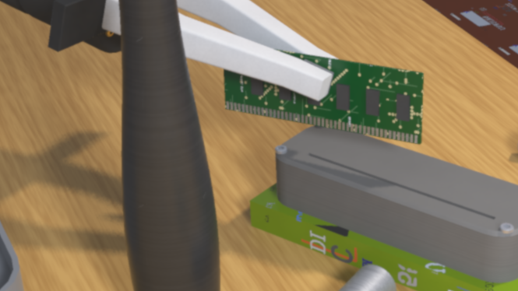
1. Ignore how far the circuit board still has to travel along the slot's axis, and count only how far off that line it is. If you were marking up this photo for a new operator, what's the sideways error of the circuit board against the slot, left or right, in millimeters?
Left, 33 mm
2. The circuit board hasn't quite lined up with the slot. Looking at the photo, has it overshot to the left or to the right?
It has overshot to the left.
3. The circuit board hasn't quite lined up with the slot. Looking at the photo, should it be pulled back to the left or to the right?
It should be pulled back to the right.
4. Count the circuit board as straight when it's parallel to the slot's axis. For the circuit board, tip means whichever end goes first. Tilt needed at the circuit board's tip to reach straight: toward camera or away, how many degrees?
Away, 6°
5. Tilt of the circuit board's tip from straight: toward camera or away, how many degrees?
Toward, 6°
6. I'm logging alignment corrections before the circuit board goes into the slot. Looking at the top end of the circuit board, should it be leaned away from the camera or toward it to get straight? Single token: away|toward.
toward
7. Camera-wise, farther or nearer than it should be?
Farther
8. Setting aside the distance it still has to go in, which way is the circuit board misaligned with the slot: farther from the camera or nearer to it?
Farther
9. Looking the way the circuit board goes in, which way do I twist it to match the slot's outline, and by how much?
Clockwise, 9°
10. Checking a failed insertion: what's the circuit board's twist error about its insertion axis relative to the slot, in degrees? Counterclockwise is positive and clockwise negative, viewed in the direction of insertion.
9°
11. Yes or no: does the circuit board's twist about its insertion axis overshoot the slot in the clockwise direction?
No
